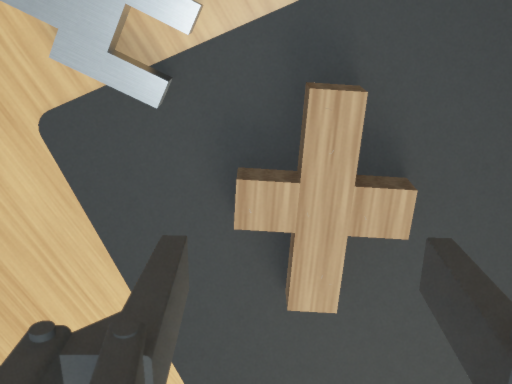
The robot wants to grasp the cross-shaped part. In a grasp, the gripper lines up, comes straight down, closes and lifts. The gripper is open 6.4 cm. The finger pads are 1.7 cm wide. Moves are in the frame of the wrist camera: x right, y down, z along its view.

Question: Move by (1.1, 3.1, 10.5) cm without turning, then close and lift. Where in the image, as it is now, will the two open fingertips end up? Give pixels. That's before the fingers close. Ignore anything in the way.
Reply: (240, 297) and (373, 298)

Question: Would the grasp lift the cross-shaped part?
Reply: Yes

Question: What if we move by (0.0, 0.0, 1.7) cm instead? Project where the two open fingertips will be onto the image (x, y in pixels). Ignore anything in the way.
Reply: (195, 255) and (404, 257)

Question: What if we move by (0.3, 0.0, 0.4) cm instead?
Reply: (199, 262) and (427, 264)
